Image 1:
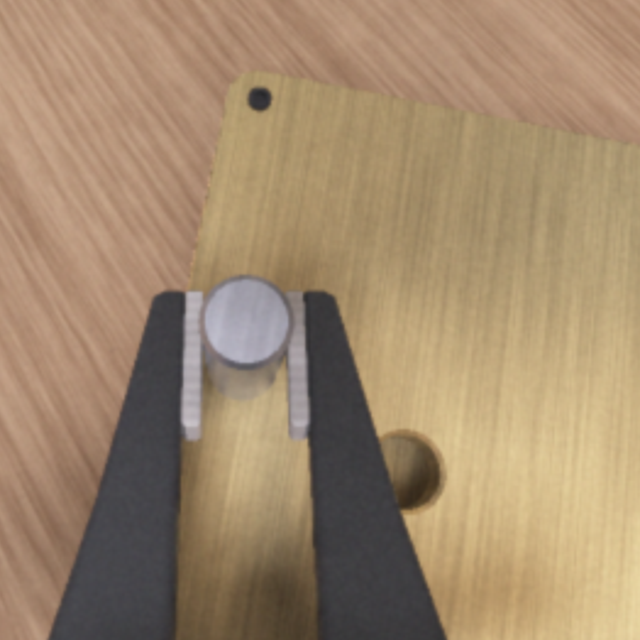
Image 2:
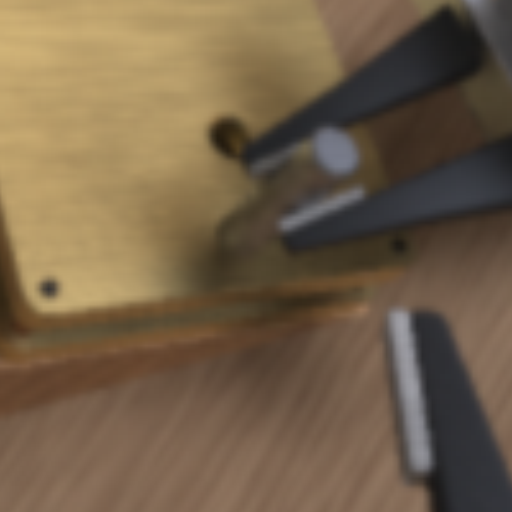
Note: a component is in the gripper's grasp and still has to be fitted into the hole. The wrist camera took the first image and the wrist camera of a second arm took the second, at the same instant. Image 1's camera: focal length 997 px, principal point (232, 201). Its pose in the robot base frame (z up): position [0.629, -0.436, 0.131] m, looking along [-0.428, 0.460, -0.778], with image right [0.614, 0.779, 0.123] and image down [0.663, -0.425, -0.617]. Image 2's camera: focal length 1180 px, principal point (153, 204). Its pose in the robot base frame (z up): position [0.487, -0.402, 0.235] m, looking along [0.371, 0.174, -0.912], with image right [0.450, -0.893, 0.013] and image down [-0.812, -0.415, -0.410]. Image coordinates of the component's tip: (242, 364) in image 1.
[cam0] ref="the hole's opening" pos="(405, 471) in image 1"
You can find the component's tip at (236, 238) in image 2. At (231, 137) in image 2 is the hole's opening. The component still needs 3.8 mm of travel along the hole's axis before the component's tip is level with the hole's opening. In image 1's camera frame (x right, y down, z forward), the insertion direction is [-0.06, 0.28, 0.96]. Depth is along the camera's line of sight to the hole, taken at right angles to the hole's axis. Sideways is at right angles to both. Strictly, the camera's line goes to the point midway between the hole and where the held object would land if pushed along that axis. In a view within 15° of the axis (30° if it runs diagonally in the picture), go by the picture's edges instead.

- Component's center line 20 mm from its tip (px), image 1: (244, 346)
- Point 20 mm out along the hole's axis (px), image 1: (440, 468)
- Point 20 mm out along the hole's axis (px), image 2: (270, 89)
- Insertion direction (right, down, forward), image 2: [-0.37, 0.48, 0.80]
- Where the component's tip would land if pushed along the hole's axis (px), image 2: (228, 246)
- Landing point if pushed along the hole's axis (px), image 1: (240, 367)
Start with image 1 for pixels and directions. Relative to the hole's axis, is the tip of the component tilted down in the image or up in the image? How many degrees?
0°
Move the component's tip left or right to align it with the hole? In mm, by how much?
Right, 24.7 mm
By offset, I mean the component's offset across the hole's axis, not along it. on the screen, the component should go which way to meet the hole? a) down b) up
a
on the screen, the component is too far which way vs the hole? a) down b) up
b
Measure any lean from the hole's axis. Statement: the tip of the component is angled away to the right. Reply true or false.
true
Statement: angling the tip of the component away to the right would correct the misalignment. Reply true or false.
false
